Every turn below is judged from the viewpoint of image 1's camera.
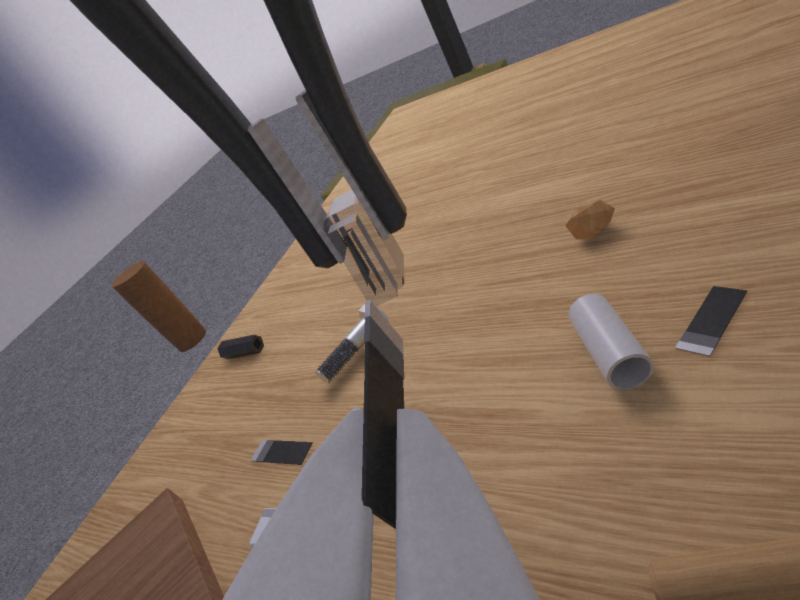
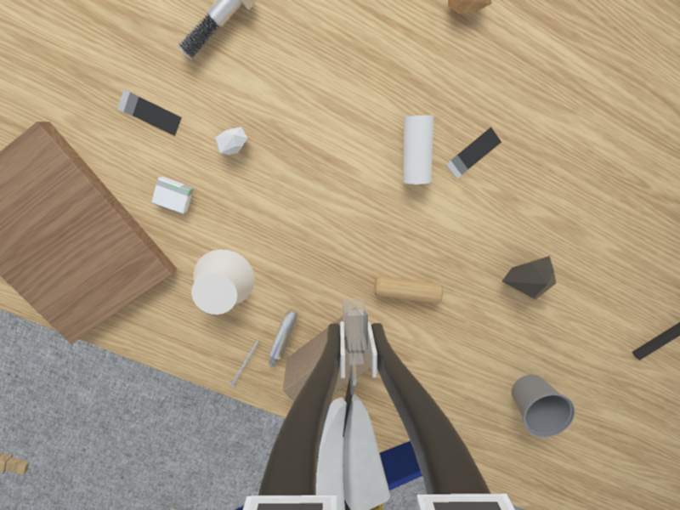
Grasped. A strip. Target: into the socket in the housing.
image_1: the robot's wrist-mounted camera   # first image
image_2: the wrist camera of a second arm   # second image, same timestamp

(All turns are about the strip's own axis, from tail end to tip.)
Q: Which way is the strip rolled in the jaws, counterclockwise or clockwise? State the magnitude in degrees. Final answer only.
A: Counterclockwise, 27°
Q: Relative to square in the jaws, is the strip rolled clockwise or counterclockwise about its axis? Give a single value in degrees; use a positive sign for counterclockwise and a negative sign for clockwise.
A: 27
